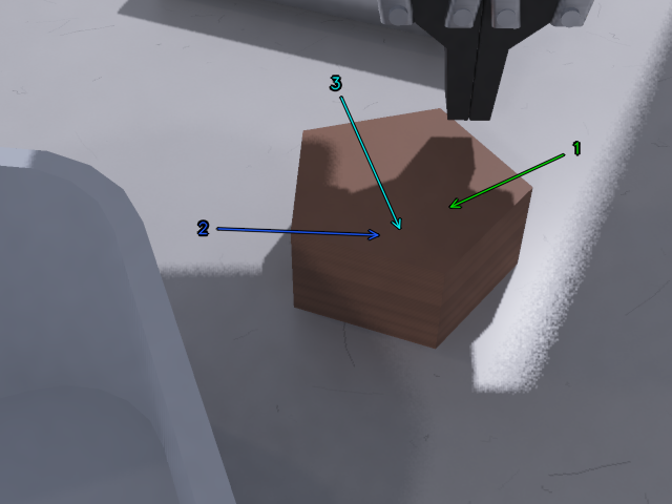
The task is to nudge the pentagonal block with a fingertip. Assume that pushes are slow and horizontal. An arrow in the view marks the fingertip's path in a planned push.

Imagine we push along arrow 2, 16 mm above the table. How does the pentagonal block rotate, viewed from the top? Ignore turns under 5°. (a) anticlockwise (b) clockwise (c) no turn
a
